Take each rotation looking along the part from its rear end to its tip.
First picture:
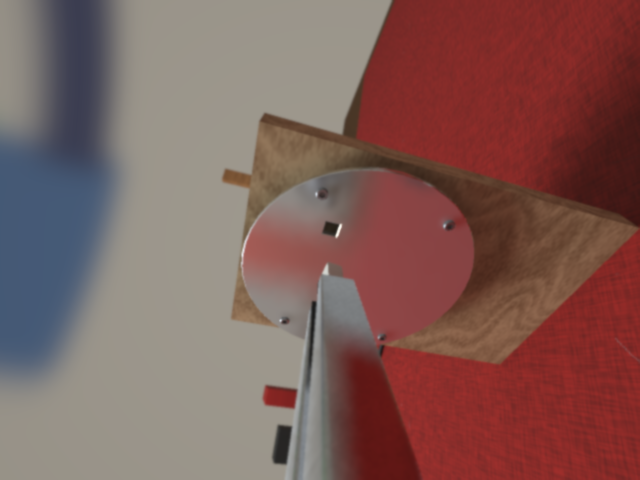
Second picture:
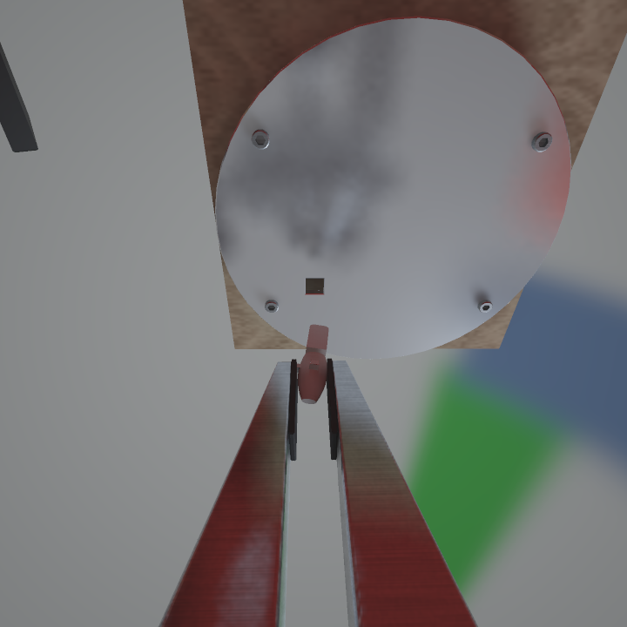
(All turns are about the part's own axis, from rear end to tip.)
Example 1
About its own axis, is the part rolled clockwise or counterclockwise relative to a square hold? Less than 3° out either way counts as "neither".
clockwise
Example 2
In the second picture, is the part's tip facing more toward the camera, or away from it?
away
